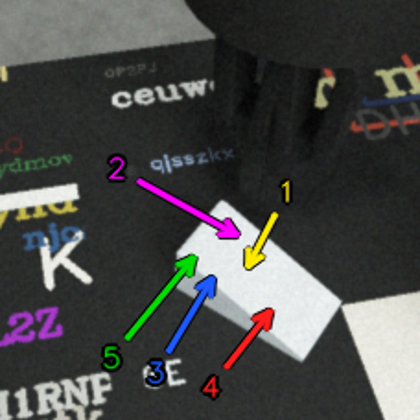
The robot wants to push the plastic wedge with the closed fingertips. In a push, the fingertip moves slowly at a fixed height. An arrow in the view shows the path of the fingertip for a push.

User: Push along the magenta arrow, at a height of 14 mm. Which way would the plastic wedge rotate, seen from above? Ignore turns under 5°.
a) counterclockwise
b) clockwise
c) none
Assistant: b
